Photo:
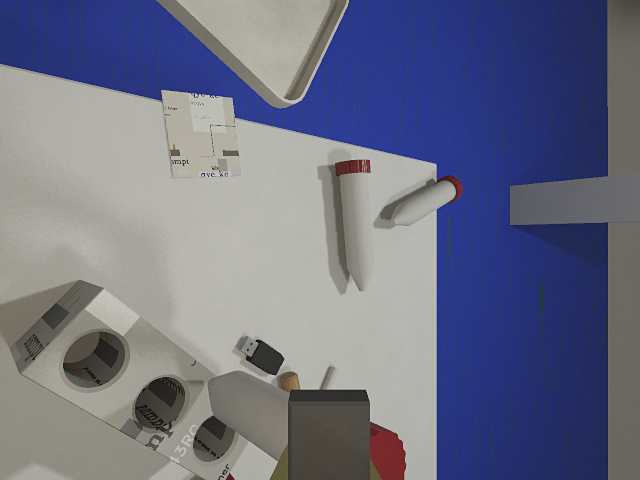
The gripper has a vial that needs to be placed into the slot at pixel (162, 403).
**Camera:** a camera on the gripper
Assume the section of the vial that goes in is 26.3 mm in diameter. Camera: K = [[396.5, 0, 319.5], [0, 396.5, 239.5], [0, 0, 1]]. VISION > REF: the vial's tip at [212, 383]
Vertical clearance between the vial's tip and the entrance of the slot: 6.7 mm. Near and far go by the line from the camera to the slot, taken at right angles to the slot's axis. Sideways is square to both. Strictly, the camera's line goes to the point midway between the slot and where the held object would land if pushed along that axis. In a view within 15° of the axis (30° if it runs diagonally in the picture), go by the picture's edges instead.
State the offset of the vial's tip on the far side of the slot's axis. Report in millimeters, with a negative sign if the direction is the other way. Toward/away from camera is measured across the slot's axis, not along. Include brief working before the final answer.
Leading end at [212, 383], slot at [162, 403]
Gap along the axis ≈ 6.7 mm
Pushed straight in, it lands at [207, 380]
Its miss has a component of 23.1 px away from the camera
Scale that way ≈ 1.53 px/mm
Offset = 23.1 / 1.53 = 15.1 mm
=> 15.1

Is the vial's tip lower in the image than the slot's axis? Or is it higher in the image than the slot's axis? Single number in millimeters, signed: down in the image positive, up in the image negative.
-22.4
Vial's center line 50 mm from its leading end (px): [261, 411]
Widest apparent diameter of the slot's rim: 58 px
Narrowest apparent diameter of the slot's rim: 44 px
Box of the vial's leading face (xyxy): [207, 377, 217, 389]
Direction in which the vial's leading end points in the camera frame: [-0.67, 0.00, 0.75]
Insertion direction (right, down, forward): [-0.67, 0.00, 0.75]
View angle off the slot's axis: 29°
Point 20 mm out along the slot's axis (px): [176, 415]
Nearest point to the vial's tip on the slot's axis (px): [166, 407]
